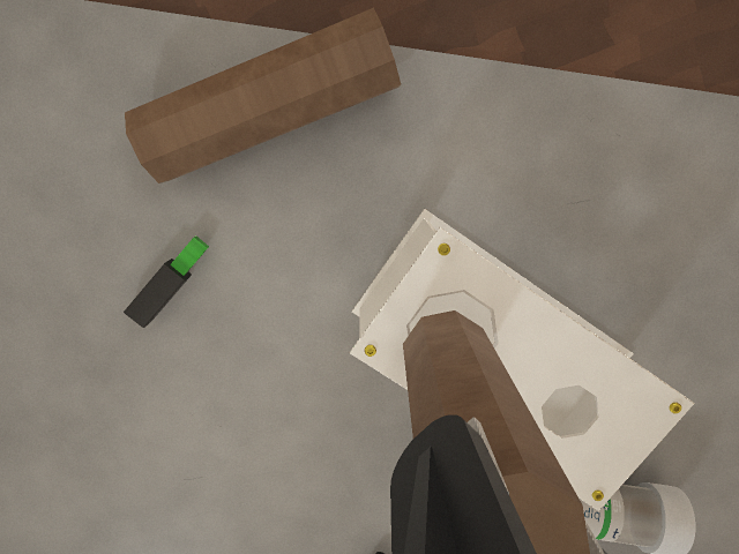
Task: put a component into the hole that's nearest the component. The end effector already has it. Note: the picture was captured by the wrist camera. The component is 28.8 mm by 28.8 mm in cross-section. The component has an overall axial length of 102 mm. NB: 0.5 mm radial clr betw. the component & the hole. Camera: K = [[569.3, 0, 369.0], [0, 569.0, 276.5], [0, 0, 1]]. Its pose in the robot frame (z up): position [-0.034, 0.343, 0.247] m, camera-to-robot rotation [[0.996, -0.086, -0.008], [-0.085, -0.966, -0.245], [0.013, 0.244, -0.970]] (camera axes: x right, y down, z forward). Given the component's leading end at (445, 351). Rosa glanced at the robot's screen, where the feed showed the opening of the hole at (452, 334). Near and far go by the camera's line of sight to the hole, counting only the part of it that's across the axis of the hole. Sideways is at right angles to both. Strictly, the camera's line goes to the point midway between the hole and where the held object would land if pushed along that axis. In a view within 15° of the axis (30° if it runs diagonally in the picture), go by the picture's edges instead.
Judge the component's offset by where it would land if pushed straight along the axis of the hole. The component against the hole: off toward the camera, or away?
away
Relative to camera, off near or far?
Far
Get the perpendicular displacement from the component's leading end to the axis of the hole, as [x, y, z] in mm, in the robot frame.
[3.5, 4.2, 0.0]
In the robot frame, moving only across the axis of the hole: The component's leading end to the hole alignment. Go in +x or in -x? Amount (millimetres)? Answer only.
+x, 4 mm
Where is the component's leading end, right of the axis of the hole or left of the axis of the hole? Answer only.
Left
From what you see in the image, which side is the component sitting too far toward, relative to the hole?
The left
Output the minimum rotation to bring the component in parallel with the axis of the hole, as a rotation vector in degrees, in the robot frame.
[1, 2, 0]
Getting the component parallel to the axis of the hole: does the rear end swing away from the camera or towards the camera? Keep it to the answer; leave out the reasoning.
Away
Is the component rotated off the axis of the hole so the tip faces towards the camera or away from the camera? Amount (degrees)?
Away, 1.9°
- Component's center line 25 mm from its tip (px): (454, 379)
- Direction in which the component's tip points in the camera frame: [0.02, -0.22, 0.97]
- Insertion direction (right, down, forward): [-0.01, -0.24, 0.97]
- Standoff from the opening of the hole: 5 mm
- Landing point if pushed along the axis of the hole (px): (443, 346)
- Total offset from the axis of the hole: 5 mm
